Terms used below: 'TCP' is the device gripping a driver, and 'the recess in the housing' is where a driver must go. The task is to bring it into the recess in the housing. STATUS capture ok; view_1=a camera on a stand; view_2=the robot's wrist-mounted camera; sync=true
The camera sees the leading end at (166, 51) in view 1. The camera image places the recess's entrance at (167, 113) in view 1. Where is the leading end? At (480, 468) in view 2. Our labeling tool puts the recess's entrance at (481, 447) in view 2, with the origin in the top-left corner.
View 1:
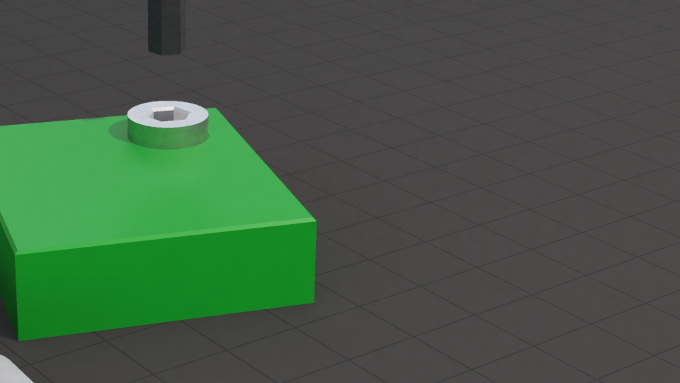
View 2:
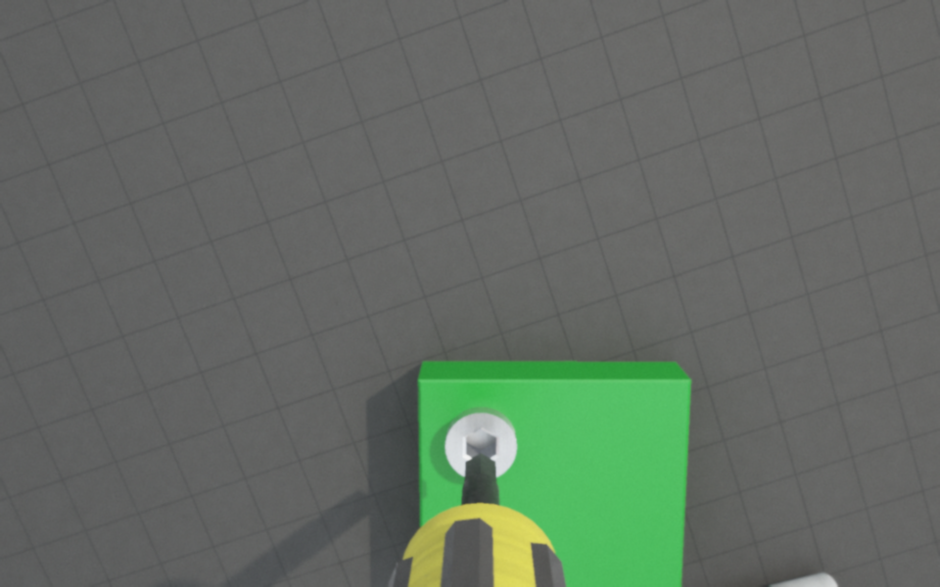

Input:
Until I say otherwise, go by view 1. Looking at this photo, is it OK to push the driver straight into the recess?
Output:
Yes. It's lined up and straight, so push it straight in.
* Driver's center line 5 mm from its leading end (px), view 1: (166, 22)
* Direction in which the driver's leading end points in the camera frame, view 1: [-0.03, 0.93, 0.37]
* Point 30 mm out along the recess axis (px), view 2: (481, 513)
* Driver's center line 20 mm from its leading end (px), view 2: (480, 516)
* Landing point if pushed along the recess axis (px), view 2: (480, 447)
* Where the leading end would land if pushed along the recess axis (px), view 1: (167, 113)
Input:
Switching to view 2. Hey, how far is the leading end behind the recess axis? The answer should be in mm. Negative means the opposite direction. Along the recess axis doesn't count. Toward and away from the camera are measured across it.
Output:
+0.1
